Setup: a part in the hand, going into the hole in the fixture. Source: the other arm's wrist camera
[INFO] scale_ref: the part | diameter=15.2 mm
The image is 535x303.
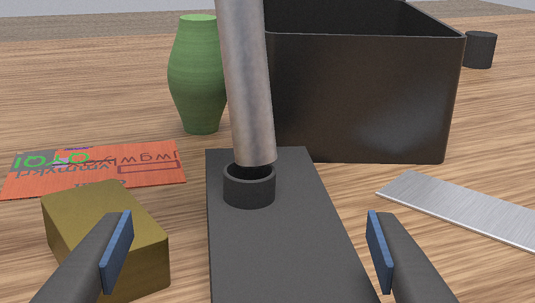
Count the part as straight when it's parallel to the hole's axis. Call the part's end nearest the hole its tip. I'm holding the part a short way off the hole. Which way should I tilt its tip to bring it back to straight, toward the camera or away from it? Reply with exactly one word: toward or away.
away

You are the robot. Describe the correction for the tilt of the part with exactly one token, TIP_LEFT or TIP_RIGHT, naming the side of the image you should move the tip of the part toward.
TIP_LEFT

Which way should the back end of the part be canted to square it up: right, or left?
It should be canted right.

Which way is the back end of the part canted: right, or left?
It's canted left.

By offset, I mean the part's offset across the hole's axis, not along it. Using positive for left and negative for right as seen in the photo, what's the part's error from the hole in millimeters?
-2 mm

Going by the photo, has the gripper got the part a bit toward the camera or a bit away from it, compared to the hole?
A bit away from the camera, 3 mm.
